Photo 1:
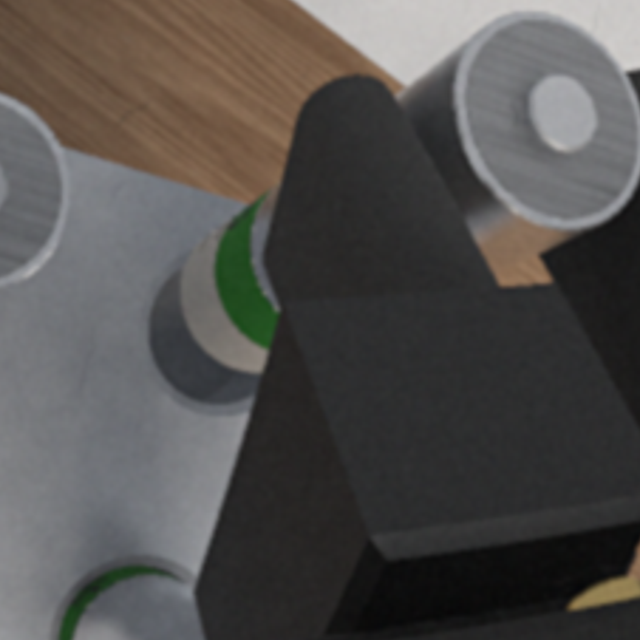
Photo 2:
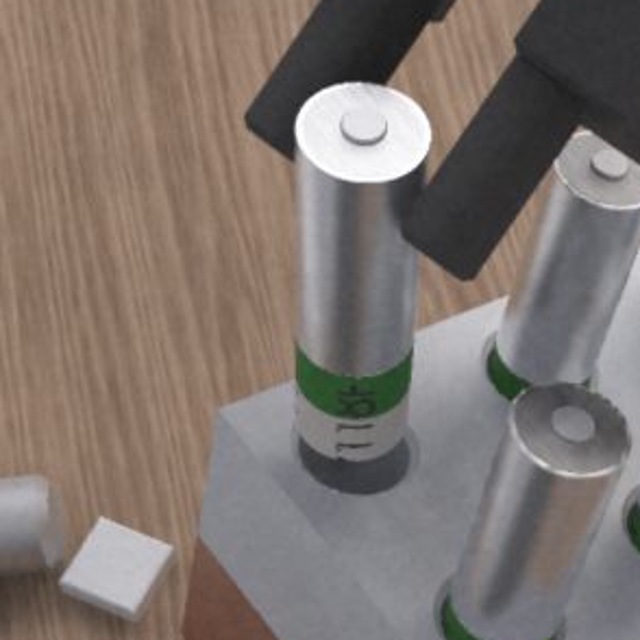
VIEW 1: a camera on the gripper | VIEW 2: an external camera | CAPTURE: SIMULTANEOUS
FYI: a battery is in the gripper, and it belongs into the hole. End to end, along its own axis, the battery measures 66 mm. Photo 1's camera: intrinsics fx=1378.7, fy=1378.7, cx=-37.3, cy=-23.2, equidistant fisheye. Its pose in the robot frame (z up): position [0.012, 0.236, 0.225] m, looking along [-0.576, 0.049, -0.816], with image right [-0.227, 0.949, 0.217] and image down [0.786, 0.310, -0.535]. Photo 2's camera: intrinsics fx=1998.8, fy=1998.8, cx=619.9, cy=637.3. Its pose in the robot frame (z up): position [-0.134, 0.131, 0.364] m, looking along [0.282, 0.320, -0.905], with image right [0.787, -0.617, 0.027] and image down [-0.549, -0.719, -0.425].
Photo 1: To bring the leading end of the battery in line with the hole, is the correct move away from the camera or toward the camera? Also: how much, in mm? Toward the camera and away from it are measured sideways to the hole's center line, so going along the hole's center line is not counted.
toward, 1 mm

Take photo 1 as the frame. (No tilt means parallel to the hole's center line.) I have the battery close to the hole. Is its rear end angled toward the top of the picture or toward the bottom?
Top

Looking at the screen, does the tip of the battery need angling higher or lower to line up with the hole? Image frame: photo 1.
Higher

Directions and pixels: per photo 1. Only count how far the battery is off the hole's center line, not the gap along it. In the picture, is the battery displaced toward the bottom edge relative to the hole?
No

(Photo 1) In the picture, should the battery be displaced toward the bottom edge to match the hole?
Yes

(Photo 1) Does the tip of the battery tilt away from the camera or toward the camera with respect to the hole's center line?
toward

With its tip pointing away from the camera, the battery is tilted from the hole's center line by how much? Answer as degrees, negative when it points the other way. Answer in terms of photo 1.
-4
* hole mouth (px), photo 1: (224, 329)
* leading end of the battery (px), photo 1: (251, 296)
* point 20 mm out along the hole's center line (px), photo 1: (281, 323)
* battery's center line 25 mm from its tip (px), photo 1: (342, 245)
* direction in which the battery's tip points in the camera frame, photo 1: [-0.18, 0.42, 0.89]
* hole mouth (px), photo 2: (355, 445)
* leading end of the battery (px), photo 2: (351, 416)
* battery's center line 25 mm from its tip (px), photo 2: (355, 318)
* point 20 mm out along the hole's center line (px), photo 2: (375, 364)
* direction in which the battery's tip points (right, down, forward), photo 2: [-0.14, 0.50, 0.85]
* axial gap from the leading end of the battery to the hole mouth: 10 mm
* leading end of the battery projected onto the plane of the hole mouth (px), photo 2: (341, 456)
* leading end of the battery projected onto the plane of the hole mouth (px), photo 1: (224, 301)
